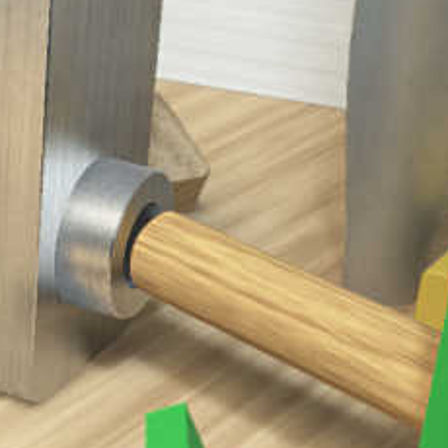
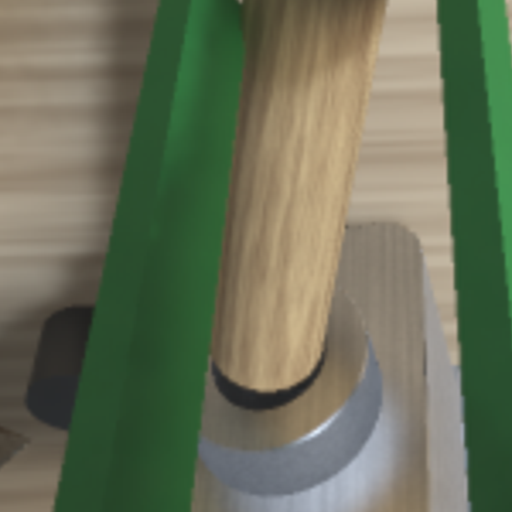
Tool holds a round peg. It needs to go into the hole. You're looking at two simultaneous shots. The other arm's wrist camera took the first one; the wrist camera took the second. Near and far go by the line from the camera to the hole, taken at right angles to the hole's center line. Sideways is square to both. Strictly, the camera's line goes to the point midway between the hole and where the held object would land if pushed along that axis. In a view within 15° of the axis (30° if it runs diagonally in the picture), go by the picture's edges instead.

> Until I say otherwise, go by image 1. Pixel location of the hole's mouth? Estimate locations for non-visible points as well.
(143, 245)

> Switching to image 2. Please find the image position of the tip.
(264, 346)

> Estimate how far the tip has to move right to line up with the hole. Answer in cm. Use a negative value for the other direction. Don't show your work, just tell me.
0.01

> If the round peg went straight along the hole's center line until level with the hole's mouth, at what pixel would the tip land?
(268, 354)

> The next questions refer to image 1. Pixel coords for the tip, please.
(153, 249)

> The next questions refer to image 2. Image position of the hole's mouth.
(269, 355)

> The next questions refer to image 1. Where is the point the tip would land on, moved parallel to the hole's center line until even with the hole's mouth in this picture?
(143, 246)

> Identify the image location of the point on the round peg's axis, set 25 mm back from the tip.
(242, 291)

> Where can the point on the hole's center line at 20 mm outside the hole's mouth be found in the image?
(229, 269)

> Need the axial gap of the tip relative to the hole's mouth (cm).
0.24

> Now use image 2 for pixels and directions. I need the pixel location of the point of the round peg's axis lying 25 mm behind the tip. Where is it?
(279, 244)

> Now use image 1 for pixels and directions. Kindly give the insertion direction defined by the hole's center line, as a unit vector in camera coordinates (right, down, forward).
[-0.90, -0.28, 0.35]

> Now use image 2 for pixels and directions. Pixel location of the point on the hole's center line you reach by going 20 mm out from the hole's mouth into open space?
(238, 278)

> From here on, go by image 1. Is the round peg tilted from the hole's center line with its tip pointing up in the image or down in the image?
Up

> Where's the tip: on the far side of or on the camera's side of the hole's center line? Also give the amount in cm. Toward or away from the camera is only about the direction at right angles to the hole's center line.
0.02 cm to the far side
